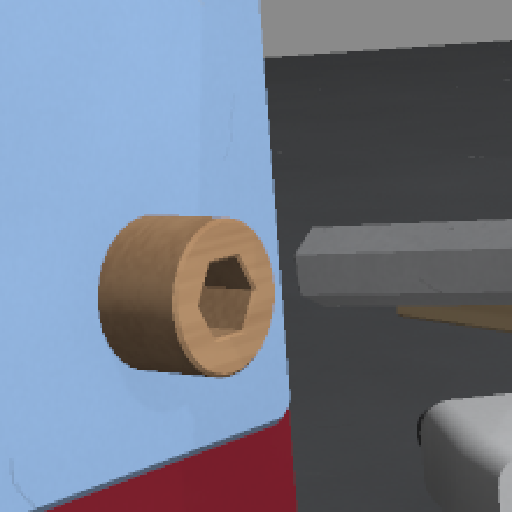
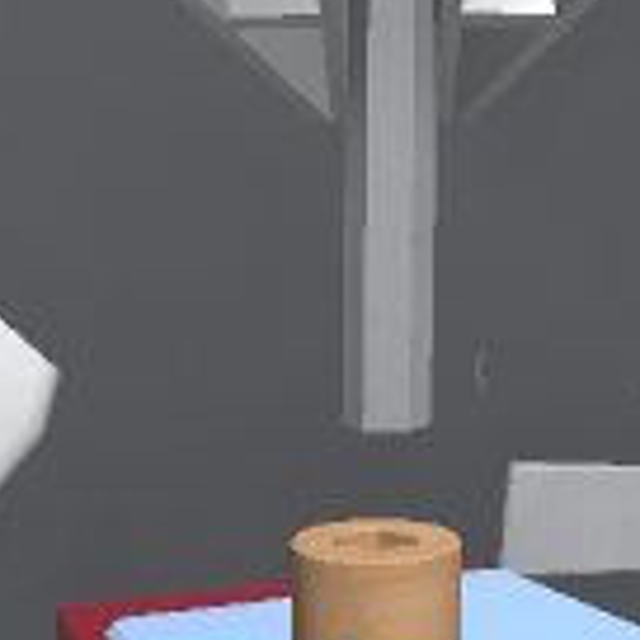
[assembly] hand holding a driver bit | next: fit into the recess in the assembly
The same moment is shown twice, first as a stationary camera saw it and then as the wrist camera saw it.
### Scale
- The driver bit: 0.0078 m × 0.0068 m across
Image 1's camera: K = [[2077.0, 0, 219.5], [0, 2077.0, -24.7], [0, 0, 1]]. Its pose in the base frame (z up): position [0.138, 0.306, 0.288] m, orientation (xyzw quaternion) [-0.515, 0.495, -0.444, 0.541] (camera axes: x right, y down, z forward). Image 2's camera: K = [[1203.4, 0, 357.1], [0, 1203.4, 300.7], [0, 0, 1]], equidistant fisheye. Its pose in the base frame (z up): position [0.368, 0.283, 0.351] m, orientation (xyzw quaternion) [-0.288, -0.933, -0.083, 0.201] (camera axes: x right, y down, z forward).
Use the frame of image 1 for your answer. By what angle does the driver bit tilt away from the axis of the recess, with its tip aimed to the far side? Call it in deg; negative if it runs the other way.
1
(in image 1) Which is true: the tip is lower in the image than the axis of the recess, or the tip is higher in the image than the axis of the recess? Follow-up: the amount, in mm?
higher, 3.5 mm
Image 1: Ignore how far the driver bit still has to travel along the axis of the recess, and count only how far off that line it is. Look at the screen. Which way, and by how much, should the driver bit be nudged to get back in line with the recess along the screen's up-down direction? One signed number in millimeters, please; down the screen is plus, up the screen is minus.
+3.5 mm
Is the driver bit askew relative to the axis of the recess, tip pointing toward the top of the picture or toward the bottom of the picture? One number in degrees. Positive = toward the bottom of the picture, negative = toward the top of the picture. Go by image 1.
4
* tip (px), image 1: (314, 267)
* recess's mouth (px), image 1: (227, 297)
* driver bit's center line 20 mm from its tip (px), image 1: (489, 262)
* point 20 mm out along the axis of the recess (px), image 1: (391, 308)
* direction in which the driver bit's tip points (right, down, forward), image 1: [-0.76, 0.11, 0.64]
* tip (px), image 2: (386, 428)
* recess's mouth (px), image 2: (375, 538)
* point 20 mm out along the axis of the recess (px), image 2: (373, 324)
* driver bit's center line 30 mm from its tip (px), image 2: (390, 87)
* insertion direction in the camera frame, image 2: [0.01, 1.00, 0.05]
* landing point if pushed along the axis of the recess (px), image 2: (387, 547)
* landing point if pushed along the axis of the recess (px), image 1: (228, 262)
